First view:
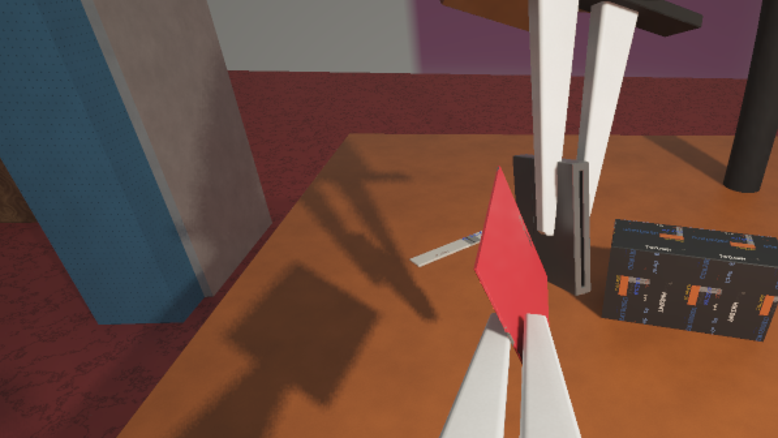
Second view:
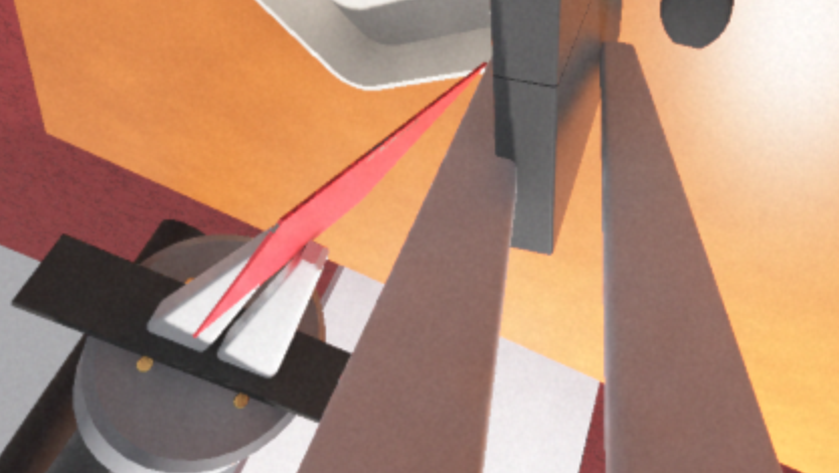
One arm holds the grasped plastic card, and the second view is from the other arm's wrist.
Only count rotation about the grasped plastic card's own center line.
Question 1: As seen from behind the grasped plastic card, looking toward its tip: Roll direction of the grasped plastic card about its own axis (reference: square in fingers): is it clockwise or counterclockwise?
counterclockwise
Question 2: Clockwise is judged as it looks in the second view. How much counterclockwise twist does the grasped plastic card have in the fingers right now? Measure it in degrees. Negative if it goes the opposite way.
-25
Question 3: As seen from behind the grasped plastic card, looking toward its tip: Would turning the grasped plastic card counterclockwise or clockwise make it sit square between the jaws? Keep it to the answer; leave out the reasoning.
clockwise
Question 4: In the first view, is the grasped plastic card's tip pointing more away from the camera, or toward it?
away
